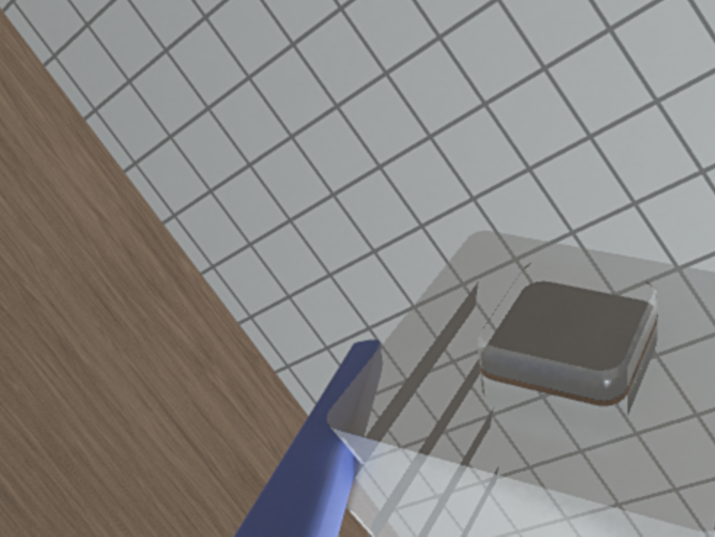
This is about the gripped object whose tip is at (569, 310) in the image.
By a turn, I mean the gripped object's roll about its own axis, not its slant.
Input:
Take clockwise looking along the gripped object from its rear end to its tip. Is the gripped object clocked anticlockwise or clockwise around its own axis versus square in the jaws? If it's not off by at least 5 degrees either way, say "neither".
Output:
anticlockwise
